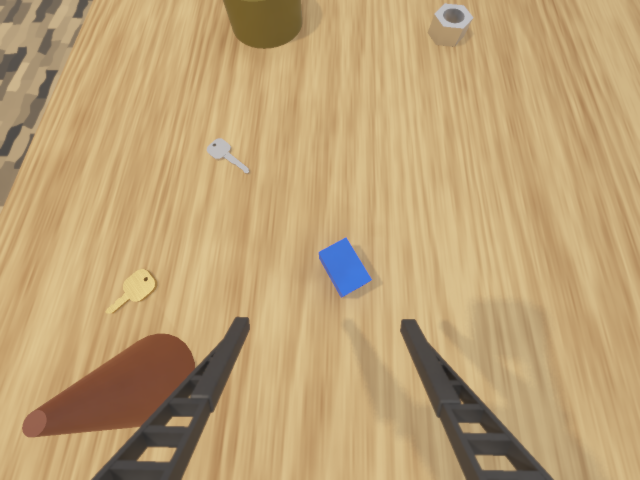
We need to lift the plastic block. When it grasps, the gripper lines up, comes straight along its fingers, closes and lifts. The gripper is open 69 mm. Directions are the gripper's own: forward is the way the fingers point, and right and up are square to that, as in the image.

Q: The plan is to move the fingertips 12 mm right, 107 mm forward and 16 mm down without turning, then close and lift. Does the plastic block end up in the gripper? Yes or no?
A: Yes

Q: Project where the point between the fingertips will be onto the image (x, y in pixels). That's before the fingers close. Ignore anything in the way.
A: (338, 262)

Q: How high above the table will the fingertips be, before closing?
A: 7 mm

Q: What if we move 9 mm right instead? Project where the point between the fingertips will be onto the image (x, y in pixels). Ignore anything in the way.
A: (343, 324)

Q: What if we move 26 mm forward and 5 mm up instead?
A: (324, 285)

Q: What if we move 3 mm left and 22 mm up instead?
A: (318, 280)

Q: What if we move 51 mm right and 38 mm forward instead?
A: (410, 284)
